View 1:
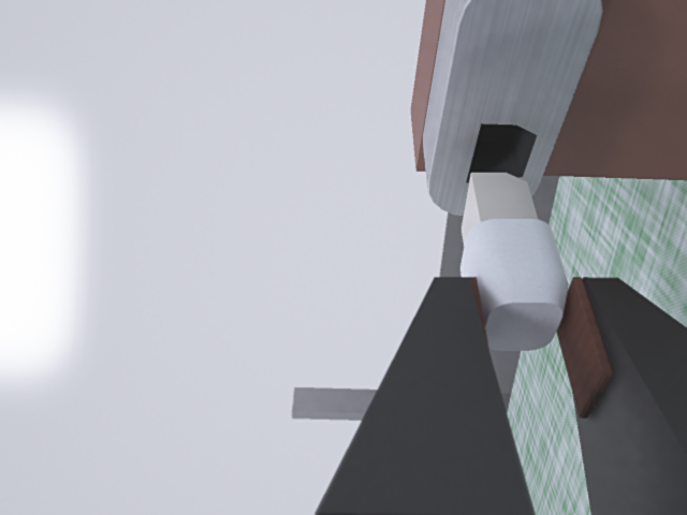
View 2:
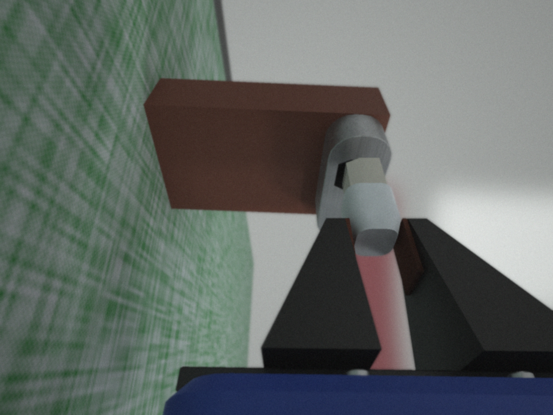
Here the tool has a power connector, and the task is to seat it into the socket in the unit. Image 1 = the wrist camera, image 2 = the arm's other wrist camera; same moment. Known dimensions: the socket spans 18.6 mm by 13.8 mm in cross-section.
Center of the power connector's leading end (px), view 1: x=493, y=201
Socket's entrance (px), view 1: x=501, y=155
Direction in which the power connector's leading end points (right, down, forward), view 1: [0.02, -0.74, 0.68]
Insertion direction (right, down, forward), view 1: [0.01, -0.77, 0.64]
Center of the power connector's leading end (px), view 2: x=359, y=173
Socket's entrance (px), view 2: x=350, y=175
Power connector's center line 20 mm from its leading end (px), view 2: x=366, y=207
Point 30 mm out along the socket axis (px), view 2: x=360, y=222
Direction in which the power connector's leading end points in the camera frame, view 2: [0.02, -0.74, 0.68]
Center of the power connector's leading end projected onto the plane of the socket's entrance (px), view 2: x=356, y=162
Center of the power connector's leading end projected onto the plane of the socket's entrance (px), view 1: x=489, y=179
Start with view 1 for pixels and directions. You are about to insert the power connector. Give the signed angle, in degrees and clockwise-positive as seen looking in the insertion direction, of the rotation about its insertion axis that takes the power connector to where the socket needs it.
+3°
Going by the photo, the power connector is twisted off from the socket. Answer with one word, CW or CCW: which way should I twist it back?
CW
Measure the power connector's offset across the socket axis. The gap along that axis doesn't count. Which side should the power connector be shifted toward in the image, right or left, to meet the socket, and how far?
Right, 4.0 mm
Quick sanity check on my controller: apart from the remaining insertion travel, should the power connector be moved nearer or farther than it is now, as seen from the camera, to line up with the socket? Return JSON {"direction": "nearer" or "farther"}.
{"direction": "nearer"}
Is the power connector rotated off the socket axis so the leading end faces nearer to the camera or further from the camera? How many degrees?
3° further
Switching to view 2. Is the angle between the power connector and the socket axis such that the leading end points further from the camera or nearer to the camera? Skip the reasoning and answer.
Nearer
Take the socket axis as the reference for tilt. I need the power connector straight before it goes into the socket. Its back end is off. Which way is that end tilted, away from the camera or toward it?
Away from the camera.
